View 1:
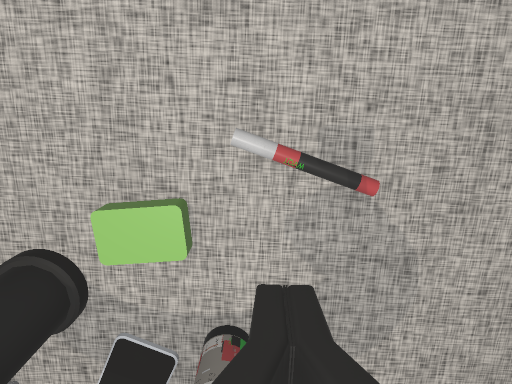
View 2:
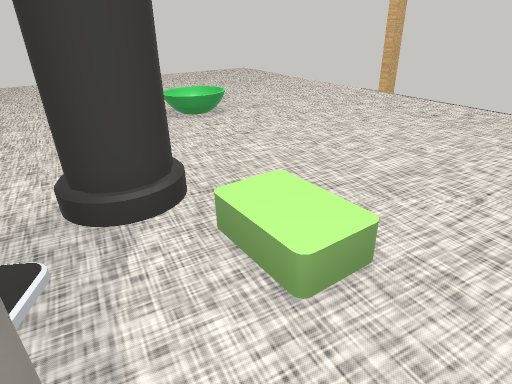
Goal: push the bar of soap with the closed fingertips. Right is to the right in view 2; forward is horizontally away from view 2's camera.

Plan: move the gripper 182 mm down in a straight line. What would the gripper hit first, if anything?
Nothing
